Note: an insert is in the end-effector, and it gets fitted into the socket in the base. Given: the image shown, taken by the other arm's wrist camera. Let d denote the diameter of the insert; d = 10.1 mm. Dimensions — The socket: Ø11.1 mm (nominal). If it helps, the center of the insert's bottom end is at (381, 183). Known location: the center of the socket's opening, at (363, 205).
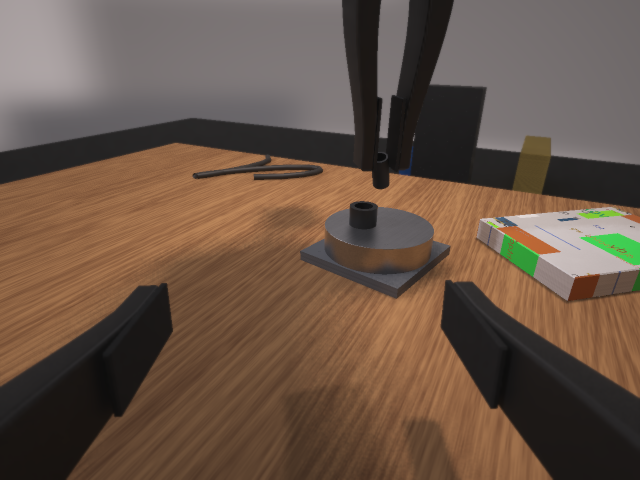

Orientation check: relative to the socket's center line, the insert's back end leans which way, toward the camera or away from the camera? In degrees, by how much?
26° toward
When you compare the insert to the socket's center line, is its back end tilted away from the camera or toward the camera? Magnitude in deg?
26° toward
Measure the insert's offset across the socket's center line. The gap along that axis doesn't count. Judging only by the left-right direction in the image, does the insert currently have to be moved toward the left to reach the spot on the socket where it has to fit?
Yes
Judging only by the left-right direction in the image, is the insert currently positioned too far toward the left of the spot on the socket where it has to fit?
No
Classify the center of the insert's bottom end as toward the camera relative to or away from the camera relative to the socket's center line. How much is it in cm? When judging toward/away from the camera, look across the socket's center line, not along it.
0.86 cm away
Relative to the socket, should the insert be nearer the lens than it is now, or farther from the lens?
Nearer
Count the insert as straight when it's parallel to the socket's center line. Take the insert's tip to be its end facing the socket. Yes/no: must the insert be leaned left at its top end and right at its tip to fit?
no
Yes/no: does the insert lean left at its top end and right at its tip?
yes
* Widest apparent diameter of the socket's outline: 18 px
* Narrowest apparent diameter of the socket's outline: 6 px
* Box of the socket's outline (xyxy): [354, 202, 373, 209]
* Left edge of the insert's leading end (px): (372, 183)
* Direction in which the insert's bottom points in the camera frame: [0.16, 0.64, 0.76]
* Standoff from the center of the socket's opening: 1.17 cm
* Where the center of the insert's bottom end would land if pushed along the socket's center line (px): (379, 201)
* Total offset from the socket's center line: 1.28 cm
